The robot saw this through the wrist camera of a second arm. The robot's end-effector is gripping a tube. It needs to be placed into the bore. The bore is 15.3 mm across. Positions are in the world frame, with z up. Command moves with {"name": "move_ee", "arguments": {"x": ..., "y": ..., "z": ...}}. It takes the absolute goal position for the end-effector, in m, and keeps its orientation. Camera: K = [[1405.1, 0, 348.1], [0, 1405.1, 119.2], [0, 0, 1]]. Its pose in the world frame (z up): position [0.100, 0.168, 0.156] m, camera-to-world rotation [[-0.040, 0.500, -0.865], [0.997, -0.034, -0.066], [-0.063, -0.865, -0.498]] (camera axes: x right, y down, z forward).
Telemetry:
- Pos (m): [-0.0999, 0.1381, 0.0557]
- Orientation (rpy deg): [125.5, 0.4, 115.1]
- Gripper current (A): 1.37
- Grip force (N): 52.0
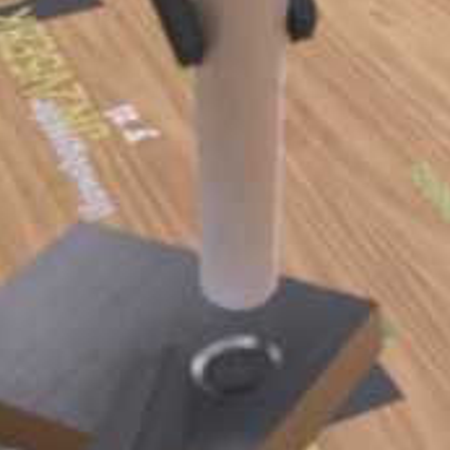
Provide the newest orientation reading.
[125.5, 0.4, 115.1]

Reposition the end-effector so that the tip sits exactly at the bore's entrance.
{"name": "move_ee", "arguments": {"x": -0.0980, "y": 0.1360, "z": 0.0356}}

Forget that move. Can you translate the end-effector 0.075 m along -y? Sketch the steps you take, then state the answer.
Now at [-0.0999, 0.1381, 0.0557]
Move by [0.0000, -0.0750, 0.0000]
x: -0.0999 + 0.0000 = -0.0999
y: 0.1381 - 0.0750 = 0.0631
z: 0.0557 + 0.0000 = 0.0557
Final answer: {"name": "move_ee", "arguments": {"x": -0.0999, "y": 0.0631, "z": 0.0557}}
